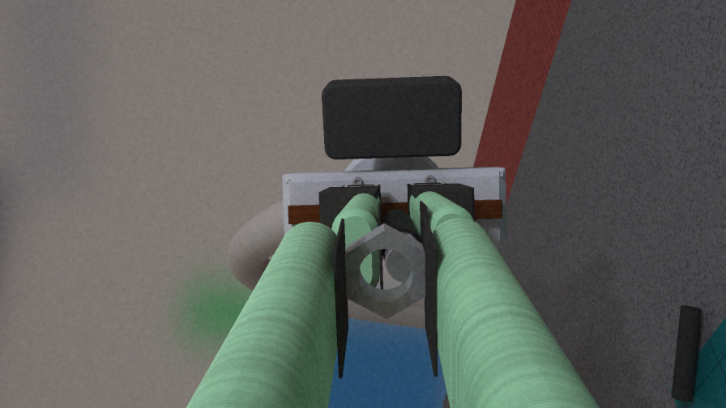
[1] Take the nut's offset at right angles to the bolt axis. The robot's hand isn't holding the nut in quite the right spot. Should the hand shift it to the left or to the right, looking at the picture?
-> It should shift it to the right.
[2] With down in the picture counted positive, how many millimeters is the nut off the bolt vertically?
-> -2.0 mm
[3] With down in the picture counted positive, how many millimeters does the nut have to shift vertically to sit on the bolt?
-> 2.0 mm
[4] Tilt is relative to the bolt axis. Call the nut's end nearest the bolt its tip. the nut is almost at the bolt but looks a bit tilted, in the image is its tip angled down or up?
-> its tip is angled up.
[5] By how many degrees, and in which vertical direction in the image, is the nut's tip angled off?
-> 4.5° up
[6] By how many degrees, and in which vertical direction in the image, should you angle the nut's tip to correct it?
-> 4.5° down
